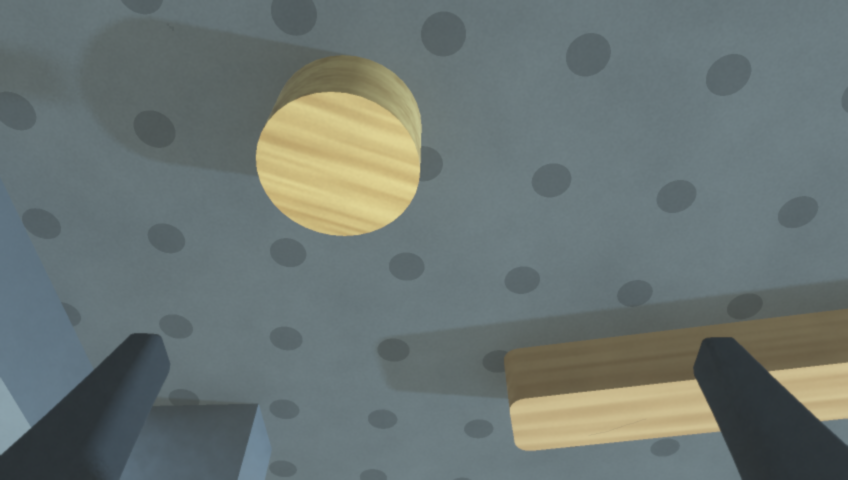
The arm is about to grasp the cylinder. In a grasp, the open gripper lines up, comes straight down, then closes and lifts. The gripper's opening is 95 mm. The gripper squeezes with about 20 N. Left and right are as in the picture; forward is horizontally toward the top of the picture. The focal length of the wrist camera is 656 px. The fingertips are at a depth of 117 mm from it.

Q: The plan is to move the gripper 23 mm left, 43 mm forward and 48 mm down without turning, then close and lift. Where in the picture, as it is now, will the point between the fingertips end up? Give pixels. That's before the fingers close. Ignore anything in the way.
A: [317, 26]

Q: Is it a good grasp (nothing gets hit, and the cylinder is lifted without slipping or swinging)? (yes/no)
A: no
